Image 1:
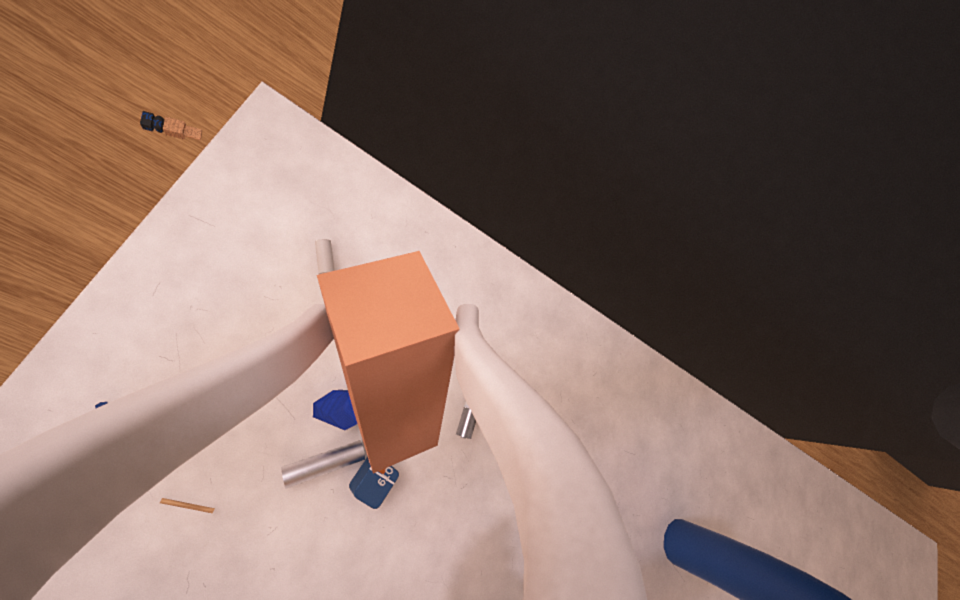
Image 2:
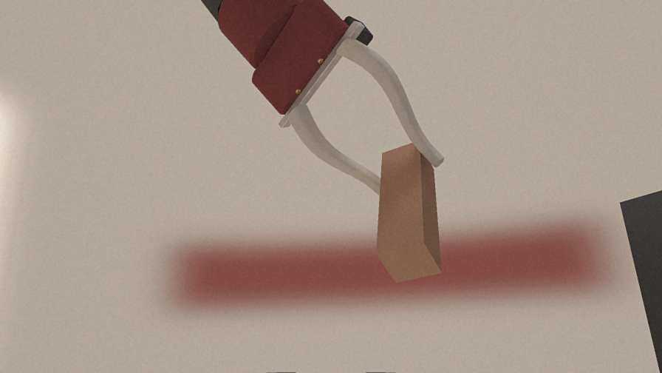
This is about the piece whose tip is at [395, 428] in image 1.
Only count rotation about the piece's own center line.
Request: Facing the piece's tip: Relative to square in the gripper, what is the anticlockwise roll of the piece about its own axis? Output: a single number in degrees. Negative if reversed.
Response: -26
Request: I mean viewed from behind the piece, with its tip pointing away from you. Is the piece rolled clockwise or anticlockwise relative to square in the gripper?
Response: Anticlockwise
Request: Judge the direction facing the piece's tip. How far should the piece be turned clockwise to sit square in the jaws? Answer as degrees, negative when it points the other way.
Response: -26
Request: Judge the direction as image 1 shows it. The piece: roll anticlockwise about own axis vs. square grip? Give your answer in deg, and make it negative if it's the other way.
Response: 26
